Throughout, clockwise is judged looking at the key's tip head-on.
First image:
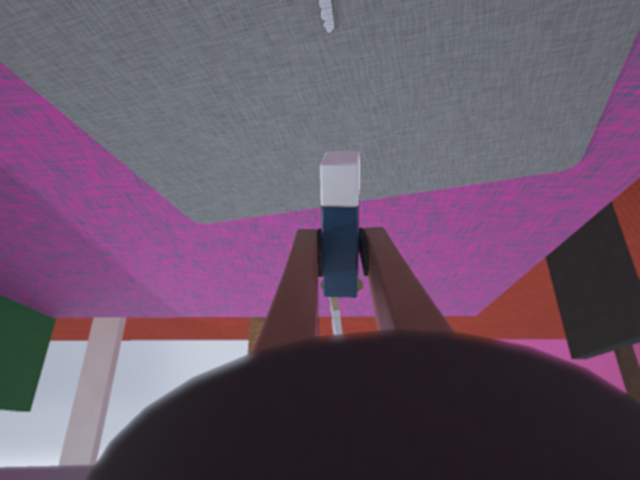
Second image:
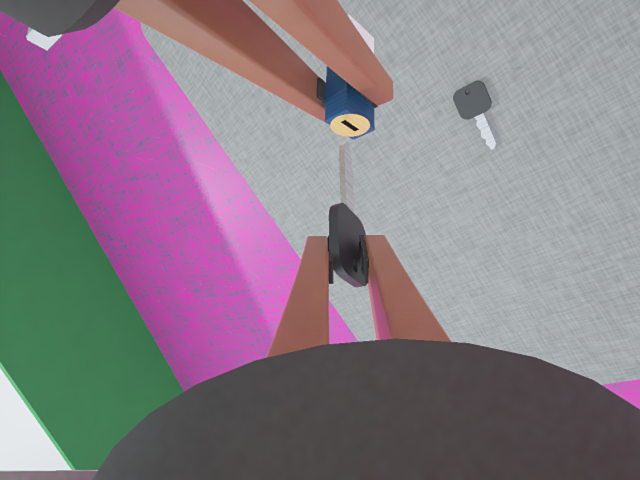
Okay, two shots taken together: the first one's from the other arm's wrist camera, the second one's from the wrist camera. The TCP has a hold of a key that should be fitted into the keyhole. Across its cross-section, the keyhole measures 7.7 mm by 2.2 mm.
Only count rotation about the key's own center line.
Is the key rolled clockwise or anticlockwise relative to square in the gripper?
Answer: clockwise

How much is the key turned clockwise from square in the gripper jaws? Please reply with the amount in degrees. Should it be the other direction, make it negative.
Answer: 26

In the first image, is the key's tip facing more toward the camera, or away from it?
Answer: toward
